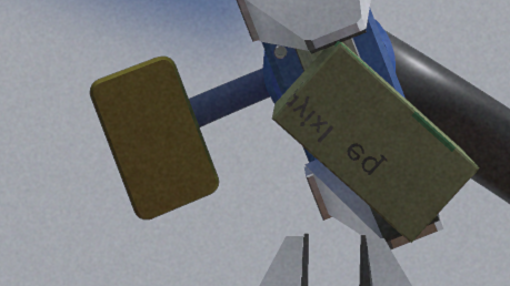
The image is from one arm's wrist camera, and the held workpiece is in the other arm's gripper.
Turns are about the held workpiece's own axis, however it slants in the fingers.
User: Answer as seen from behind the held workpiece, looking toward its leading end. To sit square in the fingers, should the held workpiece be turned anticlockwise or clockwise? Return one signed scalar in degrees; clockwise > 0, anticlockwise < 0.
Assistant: -27
